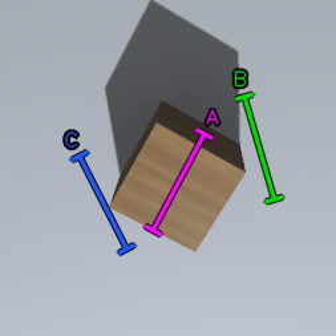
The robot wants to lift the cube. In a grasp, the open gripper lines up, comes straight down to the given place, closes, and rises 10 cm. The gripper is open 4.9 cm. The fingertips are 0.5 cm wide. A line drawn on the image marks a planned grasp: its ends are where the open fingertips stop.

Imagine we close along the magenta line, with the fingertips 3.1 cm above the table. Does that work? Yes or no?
Yes
